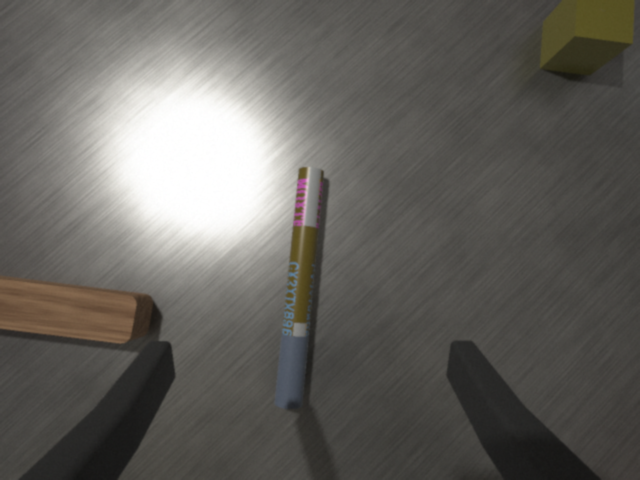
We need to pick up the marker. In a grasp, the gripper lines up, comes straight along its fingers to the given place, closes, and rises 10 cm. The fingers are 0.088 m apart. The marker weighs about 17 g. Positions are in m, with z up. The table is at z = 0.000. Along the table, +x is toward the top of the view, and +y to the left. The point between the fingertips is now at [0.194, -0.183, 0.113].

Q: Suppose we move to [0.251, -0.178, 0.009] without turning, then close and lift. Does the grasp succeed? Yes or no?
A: Yes

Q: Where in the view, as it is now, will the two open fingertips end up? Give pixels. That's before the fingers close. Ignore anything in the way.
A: [231, 228] and [376, 229]

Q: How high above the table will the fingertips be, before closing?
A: 0.009 m
